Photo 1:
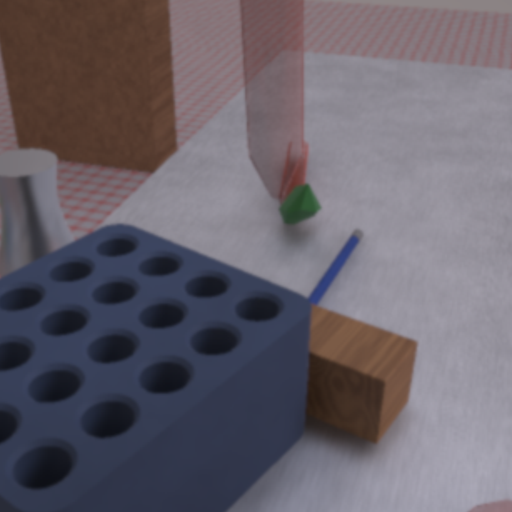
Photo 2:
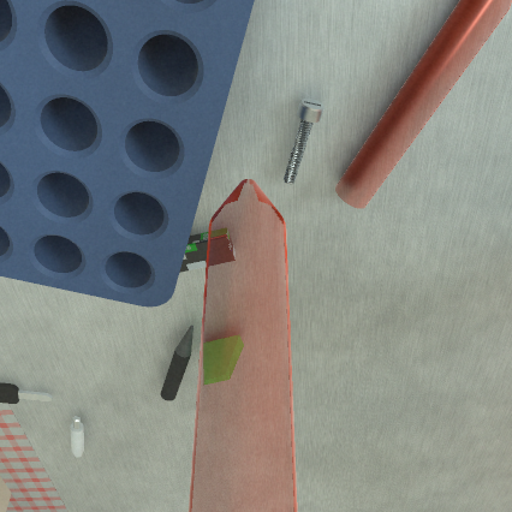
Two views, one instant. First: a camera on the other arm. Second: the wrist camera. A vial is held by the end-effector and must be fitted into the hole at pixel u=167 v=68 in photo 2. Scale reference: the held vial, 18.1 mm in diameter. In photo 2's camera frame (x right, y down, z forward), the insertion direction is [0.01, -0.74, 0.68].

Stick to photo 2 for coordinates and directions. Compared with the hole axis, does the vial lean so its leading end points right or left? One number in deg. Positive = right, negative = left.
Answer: 0
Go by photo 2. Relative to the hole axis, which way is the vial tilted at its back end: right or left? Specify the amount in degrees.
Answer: 0°
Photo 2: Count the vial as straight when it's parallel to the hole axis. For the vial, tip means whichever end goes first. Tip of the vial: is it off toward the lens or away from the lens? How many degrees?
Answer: Toward the lens, 6°
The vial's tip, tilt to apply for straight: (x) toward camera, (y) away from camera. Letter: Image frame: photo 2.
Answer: y
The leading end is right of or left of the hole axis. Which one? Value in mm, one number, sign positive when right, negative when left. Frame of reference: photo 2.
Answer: 26.0
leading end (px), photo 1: [276, 195]
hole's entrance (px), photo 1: [213, 337]
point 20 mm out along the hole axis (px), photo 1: [212, 296]
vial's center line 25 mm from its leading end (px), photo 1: [275, 128]
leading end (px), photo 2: [248, 186]
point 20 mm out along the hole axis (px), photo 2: [161, 96]
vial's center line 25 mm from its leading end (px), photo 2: [247, 257]
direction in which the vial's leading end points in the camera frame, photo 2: [0.02, -0.81, 0.59]
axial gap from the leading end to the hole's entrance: 68.7 mm
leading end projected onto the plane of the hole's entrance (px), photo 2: [248, 71]
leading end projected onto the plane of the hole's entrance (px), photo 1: [272, 353]
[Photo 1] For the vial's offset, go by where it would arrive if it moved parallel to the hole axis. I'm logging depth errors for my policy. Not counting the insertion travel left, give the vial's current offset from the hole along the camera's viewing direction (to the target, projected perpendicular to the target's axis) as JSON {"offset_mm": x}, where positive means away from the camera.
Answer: {"offset_mm": -10.6}
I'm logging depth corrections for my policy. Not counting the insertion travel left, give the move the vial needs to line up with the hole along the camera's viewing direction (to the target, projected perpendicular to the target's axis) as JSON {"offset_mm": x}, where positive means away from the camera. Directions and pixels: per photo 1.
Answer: {"offset_mm": 10.6}
